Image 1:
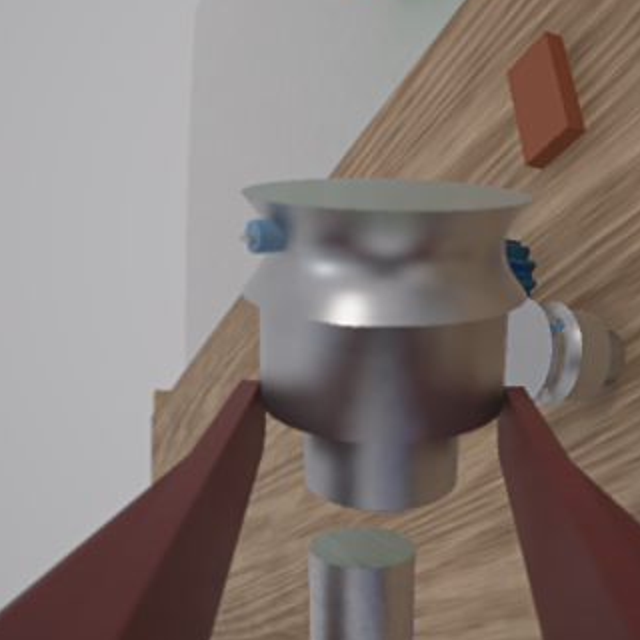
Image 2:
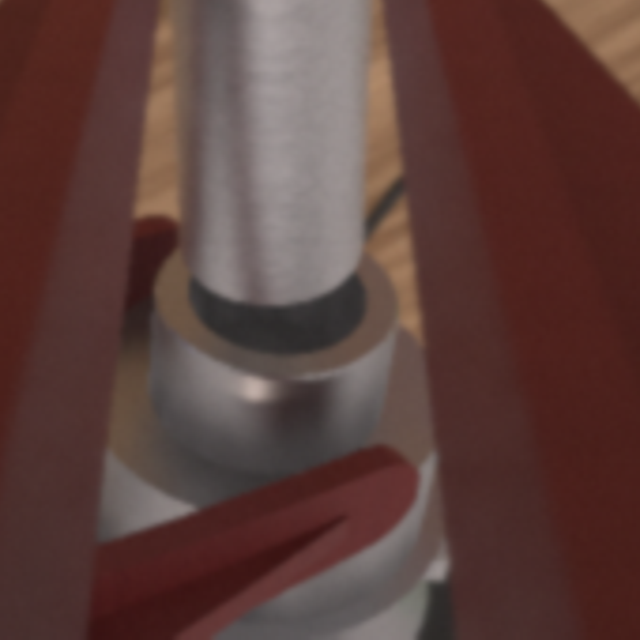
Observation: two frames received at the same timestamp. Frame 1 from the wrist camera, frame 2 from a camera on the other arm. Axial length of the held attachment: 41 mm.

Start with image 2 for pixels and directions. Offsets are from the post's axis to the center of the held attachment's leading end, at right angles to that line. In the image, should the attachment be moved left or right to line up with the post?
Left
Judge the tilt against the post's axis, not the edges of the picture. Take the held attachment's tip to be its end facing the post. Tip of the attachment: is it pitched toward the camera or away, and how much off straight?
Away, 3°
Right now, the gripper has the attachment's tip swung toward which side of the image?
Right
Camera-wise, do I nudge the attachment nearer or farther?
nearer
